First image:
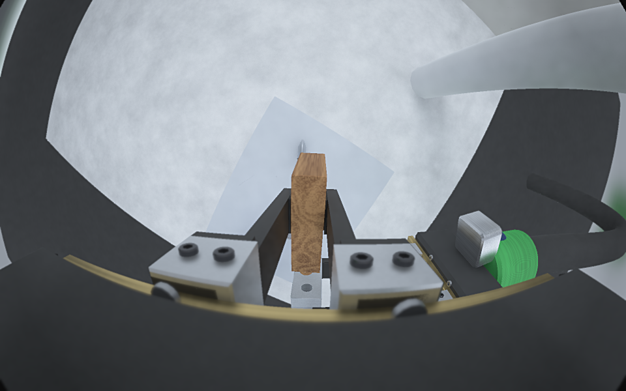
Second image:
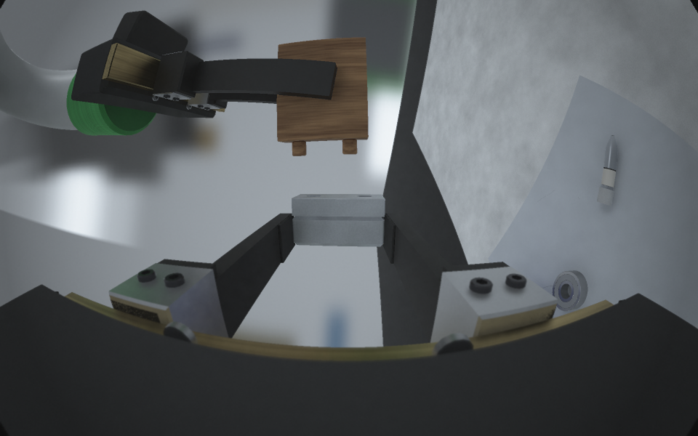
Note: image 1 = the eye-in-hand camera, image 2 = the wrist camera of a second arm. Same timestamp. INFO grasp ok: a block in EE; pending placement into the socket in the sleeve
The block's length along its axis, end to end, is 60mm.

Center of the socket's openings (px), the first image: (307, 274)

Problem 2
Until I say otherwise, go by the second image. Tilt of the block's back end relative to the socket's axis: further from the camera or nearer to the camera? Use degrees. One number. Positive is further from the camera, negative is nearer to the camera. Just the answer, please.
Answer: -2
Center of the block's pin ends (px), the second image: (324, 155)
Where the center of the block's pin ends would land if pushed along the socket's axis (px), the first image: (307, 282)
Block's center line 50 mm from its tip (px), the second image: (323, 61)
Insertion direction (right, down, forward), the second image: [0.00, 0.98, 0.19]
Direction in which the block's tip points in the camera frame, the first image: [-0.04, 0.92, 0.38]
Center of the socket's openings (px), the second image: (339, 195)
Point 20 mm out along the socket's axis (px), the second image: (338, 156)
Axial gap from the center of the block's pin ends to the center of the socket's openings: 20.8 mm
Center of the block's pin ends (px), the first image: (307, 257)
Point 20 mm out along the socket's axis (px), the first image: (307, 251)
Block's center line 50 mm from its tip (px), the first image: (310, 180)
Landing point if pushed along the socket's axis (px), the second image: (324, 195)
